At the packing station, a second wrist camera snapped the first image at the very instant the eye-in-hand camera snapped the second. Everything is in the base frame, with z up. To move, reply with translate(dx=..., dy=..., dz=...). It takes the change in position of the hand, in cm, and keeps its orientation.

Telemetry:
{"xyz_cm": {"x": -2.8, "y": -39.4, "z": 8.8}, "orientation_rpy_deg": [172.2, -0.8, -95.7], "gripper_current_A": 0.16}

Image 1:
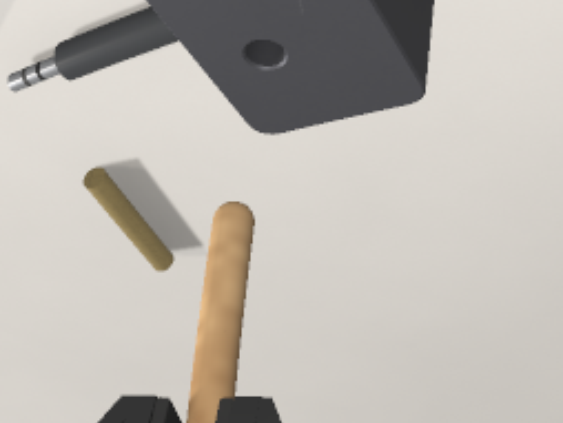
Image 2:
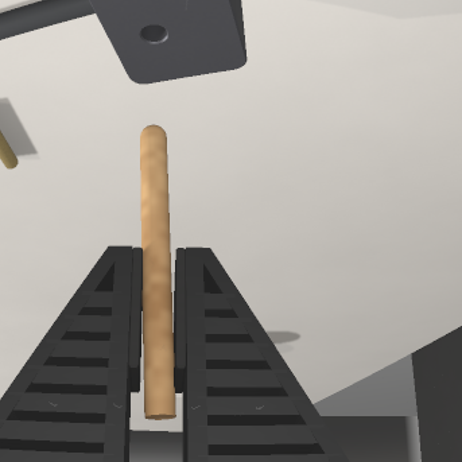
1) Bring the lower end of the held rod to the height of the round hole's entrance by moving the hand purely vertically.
translate(dx=0.0, dy=0.0, dz=-2.3)
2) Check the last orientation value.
[172.2, -0.8, -95.7]
